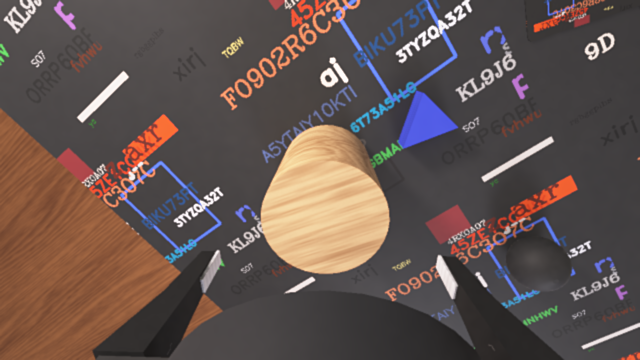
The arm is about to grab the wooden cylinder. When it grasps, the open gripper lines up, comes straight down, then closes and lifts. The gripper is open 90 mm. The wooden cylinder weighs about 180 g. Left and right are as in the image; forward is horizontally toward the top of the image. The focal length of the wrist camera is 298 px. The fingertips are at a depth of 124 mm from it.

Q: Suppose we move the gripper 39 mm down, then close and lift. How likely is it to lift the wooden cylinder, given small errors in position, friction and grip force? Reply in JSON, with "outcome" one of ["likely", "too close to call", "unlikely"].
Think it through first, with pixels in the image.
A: Open fingertips: (246, 212) and (413, 215)
Their height above the table: 81 mm
Way in: clear.
The fingers overlap it by 5 mm from their tips.
Width at the pads: 67 mm
Once gripped, the pads press on it head-on.
Weight: about 180 g
Center of mass: (325, 189), 3 mm horizontally from the middle of where it's gripped
The pads can hold that.
Answer: {"outcome": "likely"}

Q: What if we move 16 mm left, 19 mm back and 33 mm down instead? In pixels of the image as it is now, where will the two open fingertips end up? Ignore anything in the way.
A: (216, 247) and (381, 251)

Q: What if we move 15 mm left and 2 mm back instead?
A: (185, 258) and (399, 263)
